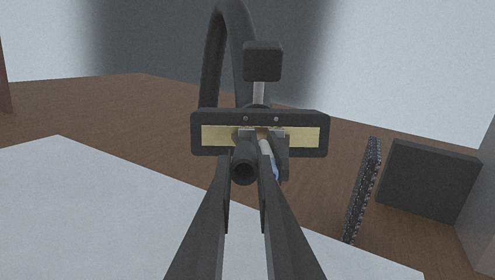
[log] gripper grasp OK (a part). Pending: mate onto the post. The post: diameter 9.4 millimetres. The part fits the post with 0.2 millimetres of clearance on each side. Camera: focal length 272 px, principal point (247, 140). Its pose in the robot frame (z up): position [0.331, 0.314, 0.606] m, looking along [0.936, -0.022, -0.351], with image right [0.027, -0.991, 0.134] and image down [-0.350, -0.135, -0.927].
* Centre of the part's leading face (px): (245, 151)
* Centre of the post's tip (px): (272, 176)
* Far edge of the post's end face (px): (273, 181)
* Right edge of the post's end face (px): (278, 175)
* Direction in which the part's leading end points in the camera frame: [0.01, -0.21, 0.98]
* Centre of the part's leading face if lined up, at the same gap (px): (272, 176)
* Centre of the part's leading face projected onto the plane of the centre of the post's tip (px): (245, 150)
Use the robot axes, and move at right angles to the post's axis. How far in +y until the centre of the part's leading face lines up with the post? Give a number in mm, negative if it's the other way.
-20
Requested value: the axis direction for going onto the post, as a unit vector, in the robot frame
[0.99, 0.02, -0.15]
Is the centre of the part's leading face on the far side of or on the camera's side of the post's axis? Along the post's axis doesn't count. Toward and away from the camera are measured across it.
Camera's side
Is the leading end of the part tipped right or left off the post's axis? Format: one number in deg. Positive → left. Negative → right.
-1
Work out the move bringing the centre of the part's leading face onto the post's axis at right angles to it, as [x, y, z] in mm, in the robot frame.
[-1.8, -20.0, -14.5]
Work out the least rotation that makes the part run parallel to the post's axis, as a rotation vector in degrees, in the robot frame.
[0, 0, 1]
